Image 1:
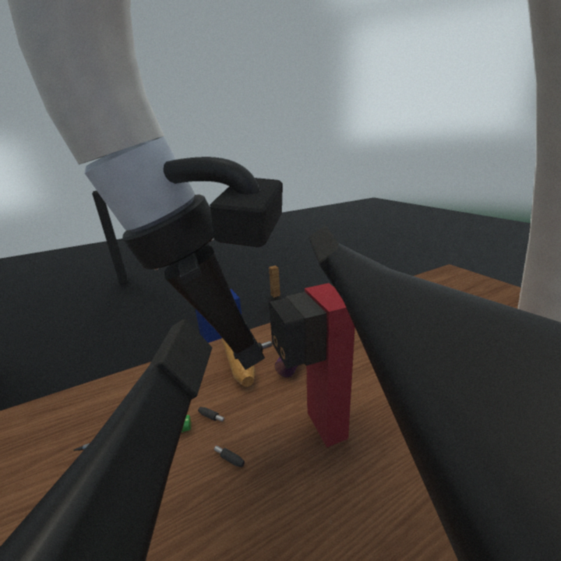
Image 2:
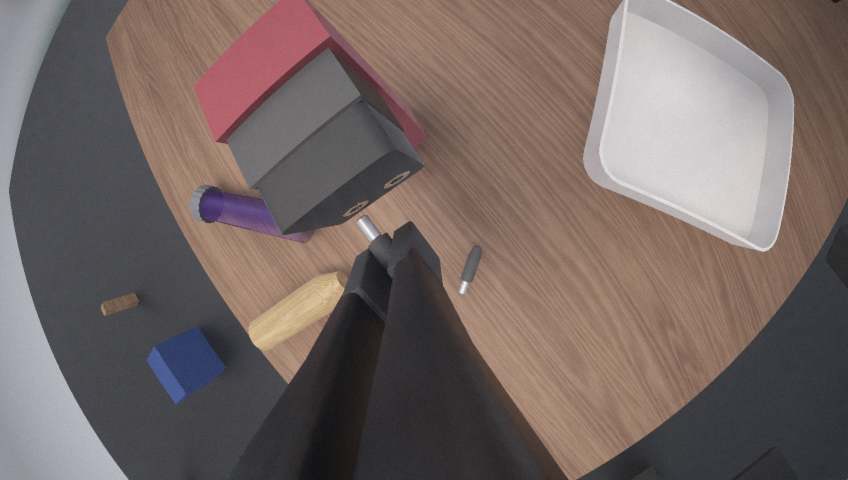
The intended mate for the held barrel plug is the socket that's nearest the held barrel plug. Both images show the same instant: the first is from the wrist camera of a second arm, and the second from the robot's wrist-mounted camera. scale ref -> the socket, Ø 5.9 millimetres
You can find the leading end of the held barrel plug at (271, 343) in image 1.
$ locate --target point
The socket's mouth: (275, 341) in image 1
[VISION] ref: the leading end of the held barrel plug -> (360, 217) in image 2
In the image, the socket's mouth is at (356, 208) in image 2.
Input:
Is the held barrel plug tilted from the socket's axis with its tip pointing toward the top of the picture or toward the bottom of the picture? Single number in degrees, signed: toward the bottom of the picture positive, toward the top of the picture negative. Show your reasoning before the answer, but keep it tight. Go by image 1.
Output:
Tip at (271, 343)
30 mm back along its center line: (242, 353)
If it were straight, that would be at (241, 351)
The difference has a component of 2.0 px toward the bottom of the picture
At about 1.1 px/mm, that's 2.0 / 1.1 = 1.8 mm
Its tail end leans asin(1.8 / 30) = 3° that way, so its tip points toward the top of the picture
So: -3
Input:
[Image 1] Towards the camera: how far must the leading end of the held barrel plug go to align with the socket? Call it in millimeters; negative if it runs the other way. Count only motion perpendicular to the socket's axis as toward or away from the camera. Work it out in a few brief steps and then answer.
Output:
Image 1: tip at (271, 343), socket at (275, 341)
Image 2: tip at (360, 217), socket at (356, 208)
Let g be the gap along the axis, d the offset away from image 1's camera, and s the offset downward in image 1
s ≈ 1.2 mm
In image 1 it looks 4.1 mm out along the axis: 0.97 g + 0.23 d = 4.1
In image 2 it looks -0.3 mm across the axis (right is positive): -0.55 d + 0.83 s = -0.3
Solving: g = 3.7 mm, d = 2.4 mm
So: 2.4
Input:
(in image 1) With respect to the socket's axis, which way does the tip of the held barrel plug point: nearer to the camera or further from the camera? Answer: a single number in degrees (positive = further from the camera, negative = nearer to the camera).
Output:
4
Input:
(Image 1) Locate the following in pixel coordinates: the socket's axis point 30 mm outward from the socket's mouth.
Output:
(245, 349)
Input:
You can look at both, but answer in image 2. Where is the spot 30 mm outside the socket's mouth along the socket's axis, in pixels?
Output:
(397, 274)
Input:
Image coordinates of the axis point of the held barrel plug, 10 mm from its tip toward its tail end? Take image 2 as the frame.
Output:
(375, 237)
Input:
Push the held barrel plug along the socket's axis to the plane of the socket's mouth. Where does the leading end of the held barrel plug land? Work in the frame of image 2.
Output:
(355, 210)
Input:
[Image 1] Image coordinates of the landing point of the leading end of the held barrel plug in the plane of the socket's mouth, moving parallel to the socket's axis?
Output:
(275, 342)
